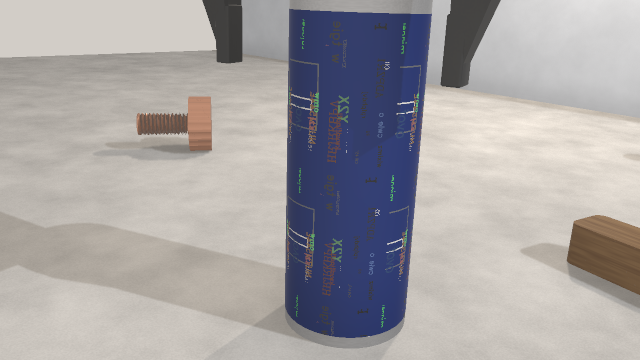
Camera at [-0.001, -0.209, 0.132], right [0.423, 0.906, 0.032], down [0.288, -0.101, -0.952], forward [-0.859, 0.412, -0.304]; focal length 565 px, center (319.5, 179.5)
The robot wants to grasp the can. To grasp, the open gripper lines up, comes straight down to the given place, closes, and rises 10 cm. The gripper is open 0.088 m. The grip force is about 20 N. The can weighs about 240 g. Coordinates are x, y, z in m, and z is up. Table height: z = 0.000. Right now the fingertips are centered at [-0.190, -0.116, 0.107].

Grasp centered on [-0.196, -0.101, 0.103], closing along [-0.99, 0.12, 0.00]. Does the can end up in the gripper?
Yes
